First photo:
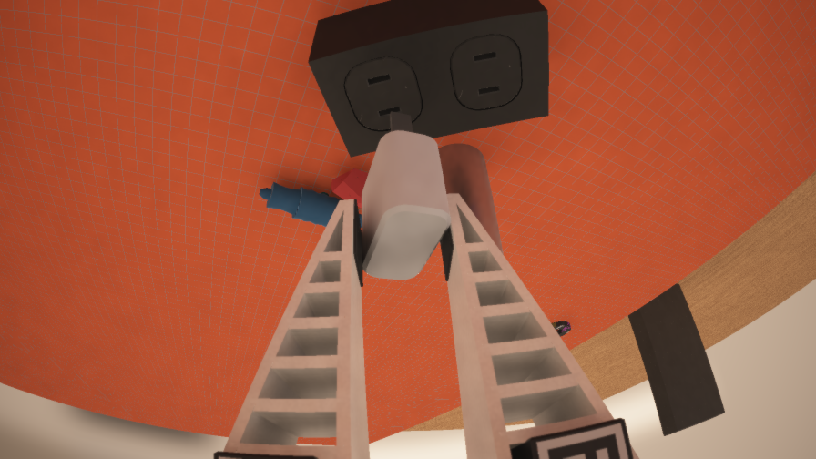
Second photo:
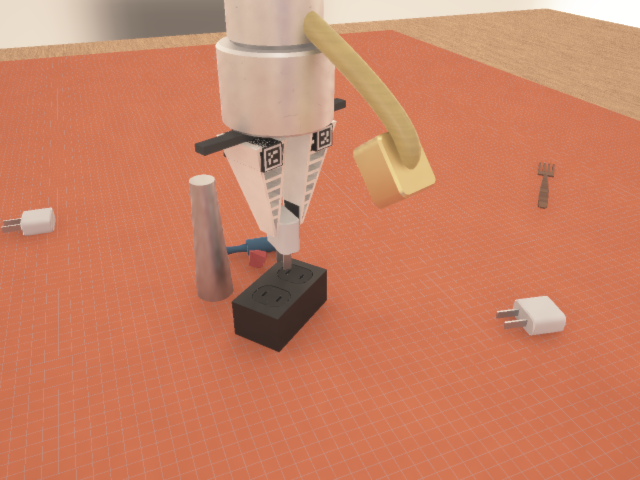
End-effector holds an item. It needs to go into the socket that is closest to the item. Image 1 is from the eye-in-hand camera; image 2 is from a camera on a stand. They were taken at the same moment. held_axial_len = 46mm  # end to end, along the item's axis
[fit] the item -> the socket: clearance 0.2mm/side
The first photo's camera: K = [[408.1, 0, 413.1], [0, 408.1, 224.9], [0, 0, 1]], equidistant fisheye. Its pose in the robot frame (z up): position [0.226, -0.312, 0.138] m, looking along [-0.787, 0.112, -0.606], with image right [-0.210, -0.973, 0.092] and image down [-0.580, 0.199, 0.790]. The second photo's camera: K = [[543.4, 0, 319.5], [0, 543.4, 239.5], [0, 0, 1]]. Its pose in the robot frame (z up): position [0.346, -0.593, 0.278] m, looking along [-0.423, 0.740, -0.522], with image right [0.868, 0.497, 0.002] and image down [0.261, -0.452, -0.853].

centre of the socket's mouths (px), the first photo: [384, 96]
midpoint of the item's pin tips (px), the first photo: [394, 129]
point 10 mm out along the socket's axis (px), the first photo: [385, 115]
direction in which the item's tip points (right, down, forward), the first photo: [-0.08, -0.79, 0.61]
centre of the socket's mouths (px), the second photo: [294, 273]
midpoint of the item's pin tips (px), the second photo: [283, 265]
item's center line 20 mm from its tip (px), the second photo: [283, 243]
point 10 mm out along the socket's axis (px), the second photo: [294, 263]
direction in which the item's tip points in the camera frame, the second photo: [-0.01, 0.86, 0.51]
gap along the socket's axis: 5 mm
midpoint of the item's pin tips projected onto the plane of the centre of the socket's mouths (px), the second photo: [284, 270]
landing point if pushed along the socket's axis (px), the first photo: [393, 119]

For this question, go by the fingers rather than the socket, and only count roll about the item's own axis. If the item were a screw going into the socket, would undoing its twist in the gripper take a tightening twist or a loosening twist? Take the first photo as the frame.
It would take a loosening twist of 18 degrees.

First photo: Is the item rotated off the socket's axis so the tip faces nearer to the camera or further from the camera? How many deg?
0°

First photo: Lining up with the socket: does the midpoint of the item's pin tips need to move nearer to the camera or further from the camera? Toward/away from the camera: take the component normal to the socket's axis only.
nearer

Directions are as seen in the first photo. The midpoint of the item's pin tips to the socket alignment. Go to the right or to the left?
left

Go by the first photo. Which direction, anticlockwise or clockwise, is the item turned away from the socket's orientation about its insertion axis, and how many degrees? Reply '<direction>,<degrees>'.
clockwise,30

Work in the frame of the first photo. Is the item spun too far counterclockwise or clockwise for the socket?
Clockwise

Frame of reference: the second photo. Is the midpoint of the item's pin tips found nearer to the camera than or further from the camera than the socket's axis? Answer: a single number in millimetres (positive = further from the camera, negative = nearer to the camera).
5

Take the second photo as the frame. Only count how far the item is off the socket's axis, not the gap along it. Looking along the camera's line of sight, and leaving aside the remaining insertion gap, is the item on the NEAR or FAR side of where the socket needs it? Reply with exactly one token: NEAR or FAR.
FAR
